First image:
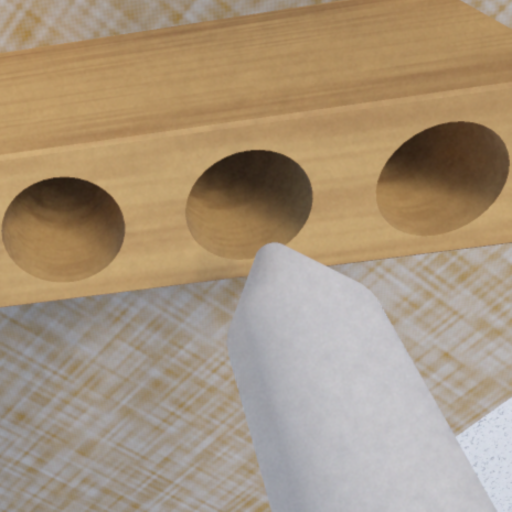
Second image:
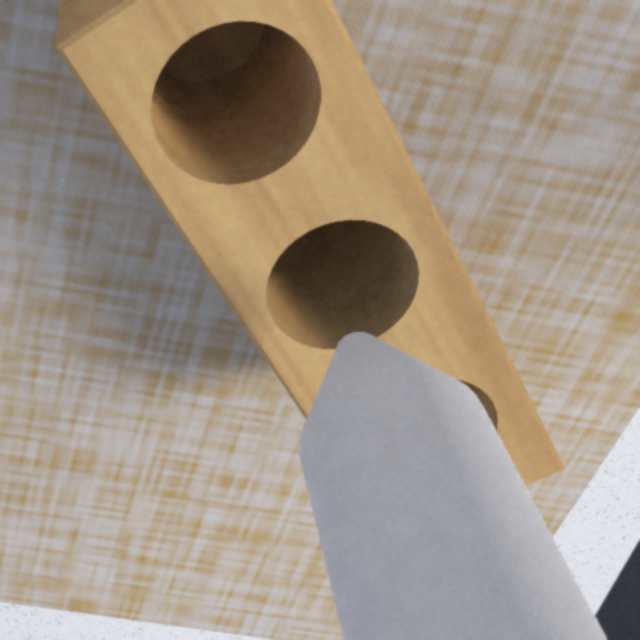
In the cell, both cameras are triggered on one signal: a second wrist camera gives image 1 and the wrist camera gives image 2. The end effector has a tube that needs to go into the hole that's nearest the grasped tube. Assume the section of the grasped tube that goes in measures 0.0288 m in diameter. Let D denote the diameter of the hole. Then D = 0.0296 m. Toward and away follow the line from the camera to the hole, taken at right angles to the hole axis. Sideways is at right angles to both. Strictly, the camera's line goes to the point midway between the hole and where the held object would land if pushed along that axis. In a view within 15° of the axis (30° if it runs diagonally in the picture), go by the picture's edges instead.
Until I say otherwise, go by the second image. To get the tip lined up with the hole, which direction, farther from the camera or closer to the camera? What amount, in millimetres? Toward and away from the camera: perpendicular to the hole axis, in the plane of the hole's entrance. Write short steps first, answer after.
The second image: tip at (356, 348), hole at (341, 287)
The first image: tip at (272, 256), hole at (248, 207)
Let g be the gap along the axis, d the offset away from the second image's camera, and s the offset to the right in the second image
s ≈ -2.0 mm
In the second image it looks 11.1 mm out along the axis: 0.56 g + 0.83 d + 0.01 s = 11.1
In the first image it looks 0.1 mm across the axis (right is positive): 0.9 d + 0.43 s = 0.1
Solving: g = 18.3 mm, d = 1.1 mm
Final answer: 1.1 mm closer
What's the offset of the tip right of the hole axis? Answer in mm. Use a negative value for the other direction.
-2.0
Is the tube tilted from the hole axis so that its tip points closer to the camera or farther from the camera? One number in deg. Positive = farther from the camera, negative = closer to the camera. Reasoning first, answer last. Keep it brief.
If it were straight, the tube would be seen about 38° from end-on
It's seen about 37° from end-on
Its tail end leans 38 - 37 = 1° closer to the camera, so its tip points farther from the camera
Final answer: 1
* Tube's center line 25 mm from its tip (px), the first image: (303, 332)
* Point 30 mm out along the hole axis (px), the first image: (282, 280)
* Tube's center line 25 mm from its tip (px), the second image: (390, 438)
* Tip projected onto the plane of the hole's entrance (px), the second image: (333, 295)
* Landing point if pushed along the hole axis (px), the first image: (252, 214)
